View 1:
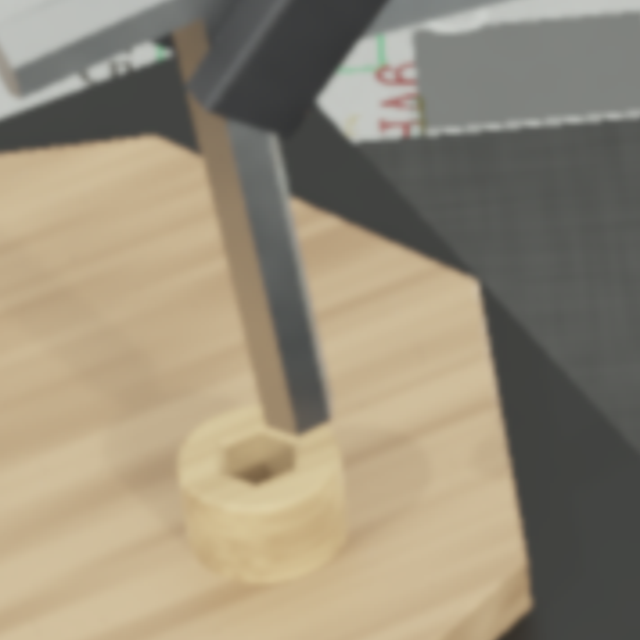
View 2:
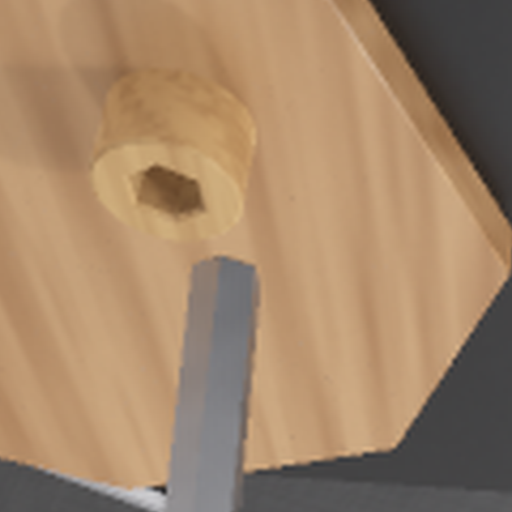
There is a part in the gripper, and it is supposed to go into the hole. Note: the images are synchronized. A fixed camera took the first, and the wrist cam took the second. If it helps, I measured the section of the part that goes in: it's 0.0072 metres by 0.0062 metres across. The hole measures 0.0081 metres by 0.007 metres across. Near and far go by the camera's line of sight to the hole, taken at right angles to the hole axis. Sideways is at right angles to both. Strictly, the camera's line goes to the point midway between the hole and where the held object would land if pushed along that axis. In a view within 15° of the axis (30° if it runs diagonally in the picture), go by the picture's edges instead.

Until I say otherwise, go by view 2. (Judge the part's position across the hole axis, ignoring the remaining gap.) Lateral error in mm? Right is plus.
7.4 mm
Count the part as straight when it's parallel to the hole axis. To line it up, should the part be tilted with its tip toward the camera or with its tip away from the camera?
Tilt it 4° with its tip away from the camera.
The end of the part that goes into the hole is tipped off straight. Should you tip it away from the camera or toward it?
away
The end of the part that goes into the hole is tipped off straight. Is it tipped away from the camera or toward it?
toward
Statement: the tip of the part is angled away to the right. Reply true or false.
false
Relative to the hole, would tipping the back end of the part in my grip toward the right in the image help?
No
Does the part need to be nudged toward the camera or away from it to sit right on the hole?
Away from it
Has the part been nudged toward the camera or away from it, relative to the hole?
Toward it
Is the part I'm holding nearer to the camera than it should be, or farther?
It's nearer than it should be.
